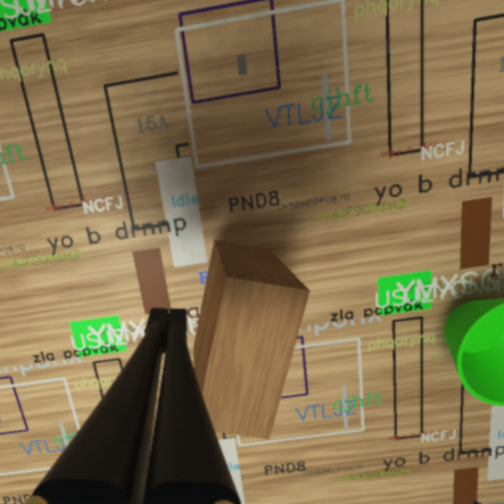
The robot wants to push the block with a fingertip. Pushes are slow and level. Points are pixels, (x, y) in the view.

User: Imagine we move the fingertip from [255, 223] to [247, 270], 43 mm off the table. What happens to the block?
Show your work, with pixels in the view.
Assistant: In the view, it goes mostly down.
The center of mass is at [237, 325].
The push's line passes through the center of mass.
Pushing down, through the center of mass, slides it with almost no turn.
Answer: It slides along with almost no turn.
